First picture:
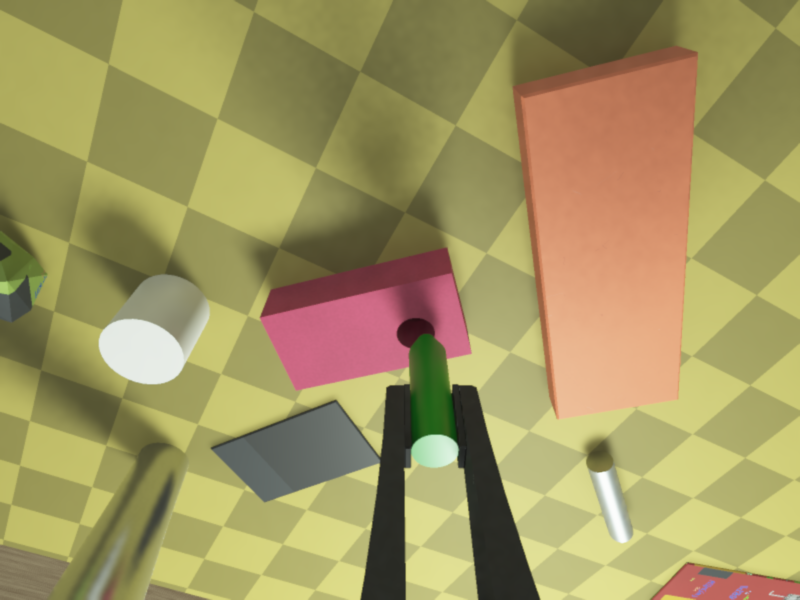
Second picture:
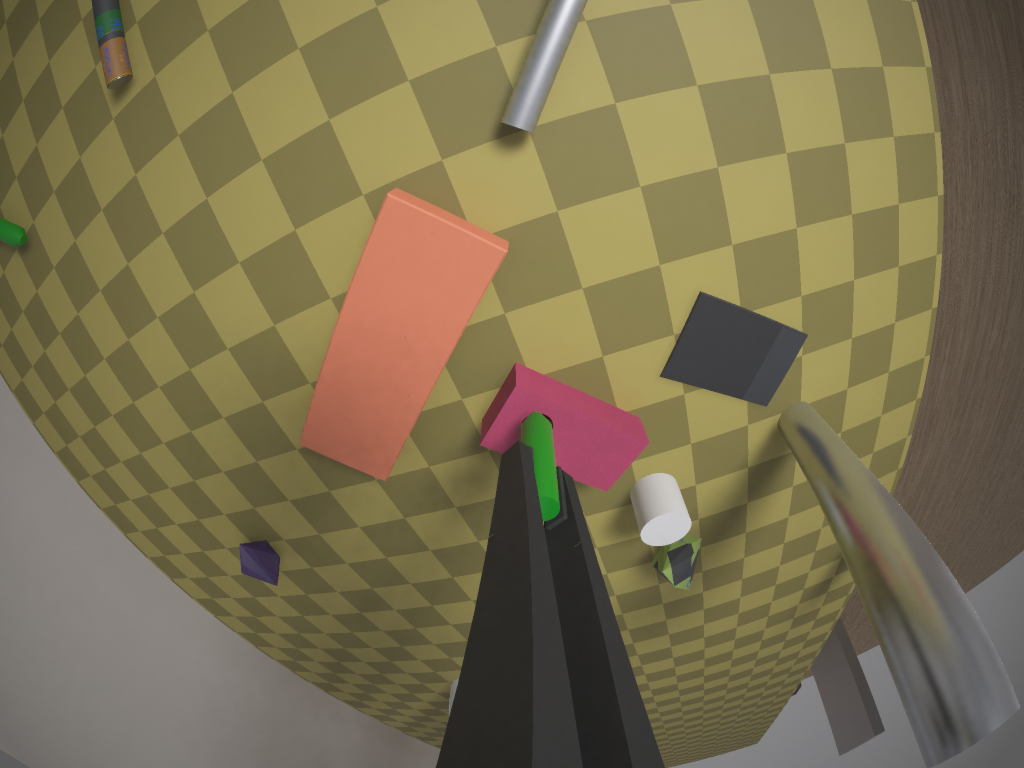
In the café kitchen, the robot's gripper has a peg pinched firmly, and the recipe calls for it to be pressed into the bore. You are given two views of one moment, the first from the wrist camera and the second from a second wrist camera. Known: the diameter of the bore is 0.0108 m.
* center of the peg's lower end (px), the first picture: (426, 340)
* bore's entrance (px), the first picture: (415, 333)
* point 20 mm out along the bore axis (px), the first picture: (417, 381)
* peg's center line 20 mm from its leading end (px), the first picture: (430, 388)
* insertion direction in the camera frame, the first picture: [0.00, -0.54, 0.84]
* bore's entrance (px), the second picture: (537, 426)
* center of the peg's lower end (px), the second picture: (535, 417)
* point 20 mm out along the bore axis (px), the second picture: (540, 466)
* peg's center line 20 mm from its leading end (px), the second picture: (537, 458)
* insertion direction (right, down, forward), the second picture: [0.00, -0.54, 0.84]
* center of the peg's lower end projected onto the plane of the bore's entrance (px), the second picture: (535, 417)
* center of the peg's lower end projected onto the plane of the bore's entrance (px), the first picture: (426, 340)
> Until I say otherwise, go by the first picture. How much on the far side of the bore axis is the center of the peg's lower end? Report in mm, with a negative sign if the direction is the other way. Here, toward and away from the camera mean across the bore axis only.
+3
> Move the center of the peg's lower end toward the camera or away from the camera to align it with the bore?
toward
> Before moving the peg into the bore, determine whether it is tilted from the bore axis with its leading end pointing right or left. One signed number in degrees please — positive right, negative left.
0
